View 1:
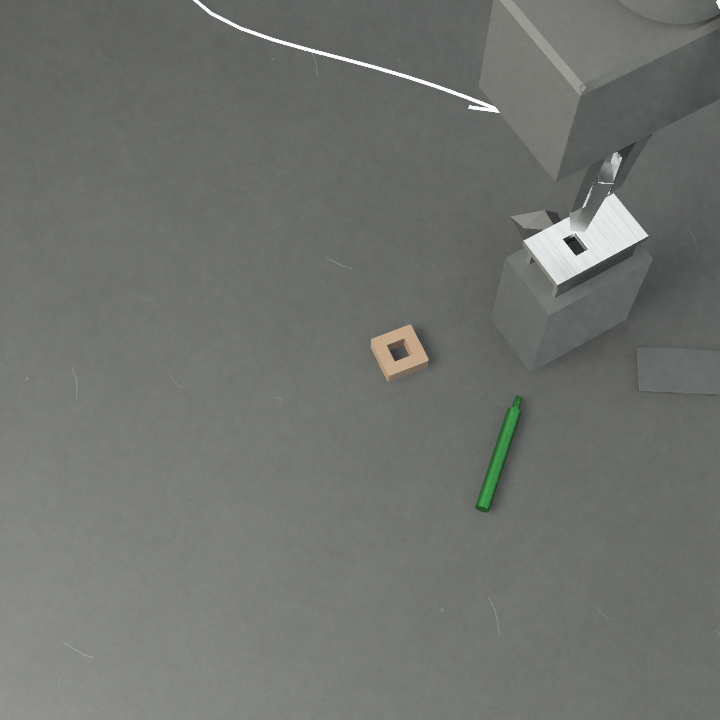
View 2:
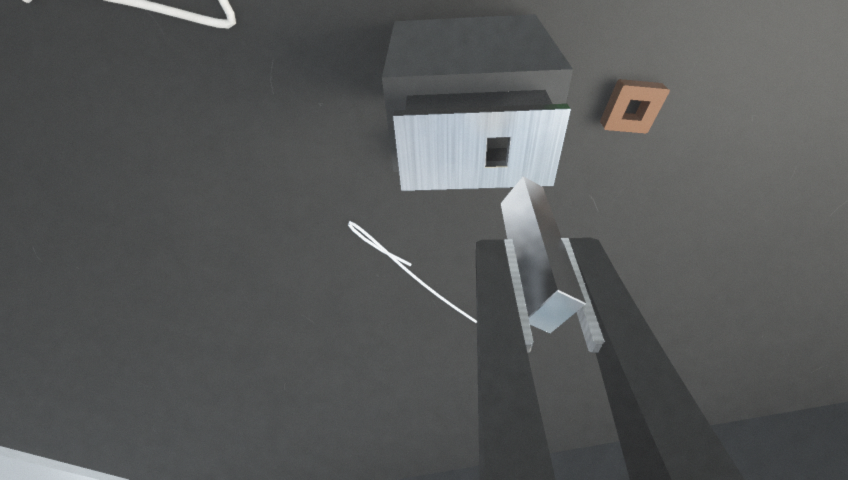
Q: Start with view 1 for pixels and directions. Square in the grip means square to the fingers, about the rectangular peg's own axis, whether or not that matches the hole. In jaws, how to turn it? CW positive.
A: -31°
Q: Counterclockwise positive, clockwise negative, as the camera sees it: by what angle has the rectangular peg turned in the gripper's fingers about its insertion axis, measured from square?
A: -31°
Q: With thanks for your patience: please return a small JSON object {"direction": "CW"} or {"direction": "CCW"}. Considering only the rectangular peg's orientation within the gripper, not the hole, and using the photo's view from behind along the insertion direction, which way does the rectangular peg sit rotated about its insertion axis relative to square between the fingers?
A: {"direction": "CW"}
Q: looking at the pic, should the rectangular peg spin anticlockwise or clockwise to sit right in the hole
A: anticlockwise
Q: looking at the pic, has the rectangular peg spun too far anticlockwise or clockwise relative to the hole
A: clockwise
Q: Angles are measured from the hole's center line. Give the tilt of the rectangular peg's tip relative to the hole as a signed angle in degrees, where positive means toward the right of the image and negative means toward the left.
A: -7°
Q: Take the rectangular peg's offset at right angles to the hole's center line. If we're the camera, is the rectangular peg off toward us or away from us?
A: toward us
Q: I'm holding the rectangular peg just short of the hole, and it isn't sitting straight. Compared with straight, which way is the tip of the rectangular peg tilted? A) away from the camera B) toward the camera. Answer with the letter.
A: A
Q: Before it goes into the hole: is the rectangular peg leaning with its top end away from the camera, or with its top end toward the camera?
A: toward
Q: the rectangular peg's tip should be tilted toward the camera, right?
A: yes
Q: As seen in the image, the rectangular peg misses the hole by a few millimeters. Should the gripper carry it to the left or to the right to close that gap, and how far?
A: To the right, 3 mm
